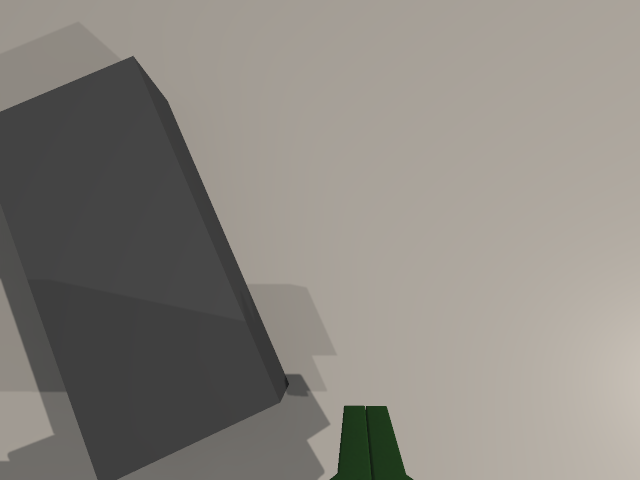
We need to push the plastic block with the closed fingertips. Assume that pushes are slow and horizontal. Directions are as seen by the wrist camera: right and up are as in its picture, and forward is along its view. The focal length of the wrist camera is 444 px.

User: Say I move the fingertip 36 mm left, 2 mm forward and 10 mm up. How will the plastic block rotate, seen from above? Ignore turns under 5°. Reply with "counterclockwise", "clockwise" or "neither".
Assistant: clockwise

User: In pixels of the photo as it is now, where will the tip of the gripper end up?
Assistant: (224, 384)

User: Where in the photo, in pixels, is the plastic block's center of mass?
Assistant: (139, 261)

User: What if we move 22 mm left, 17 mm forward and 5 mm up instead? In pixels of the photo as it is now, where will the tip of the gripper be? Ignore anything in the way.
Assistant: (282, 387)
